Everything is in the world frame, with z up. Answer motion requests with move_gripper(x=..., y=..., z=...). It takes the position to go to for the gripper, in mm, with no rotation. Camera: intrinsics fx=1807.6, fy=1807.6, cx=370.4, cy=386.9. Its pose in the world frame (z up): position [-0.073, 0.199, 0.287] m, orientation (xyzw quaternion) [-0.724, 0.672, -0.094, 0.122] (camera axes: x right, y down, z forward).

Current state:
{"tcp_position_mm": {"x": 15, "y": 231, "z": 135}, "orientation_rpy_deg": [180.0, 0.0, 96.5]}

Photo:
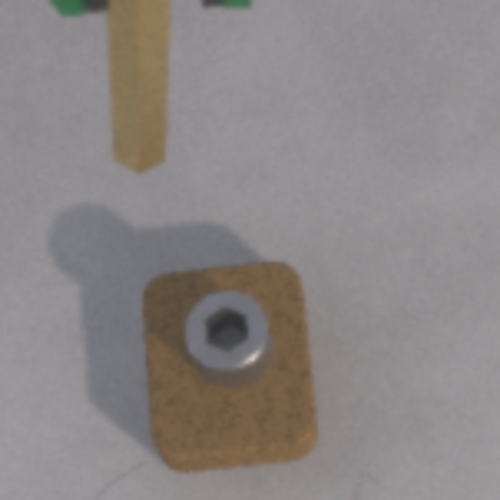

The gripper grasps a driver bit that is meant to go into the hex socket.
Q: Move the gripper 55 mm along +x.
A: move_gripper(x=70, y=231, z=135)
